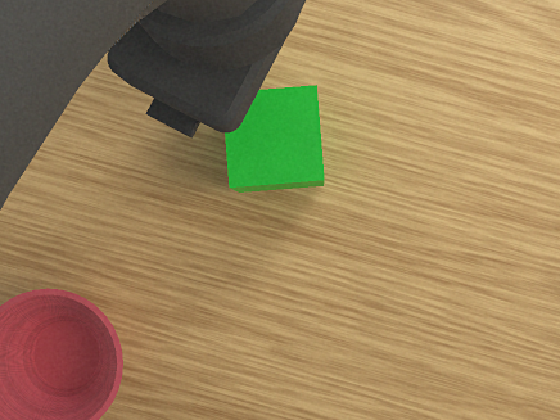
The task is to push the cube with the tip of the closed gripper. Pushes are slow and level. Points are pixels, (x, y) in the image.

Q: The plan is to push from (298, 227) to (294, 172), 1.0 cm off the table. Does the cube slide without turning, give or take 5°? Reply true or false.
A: false
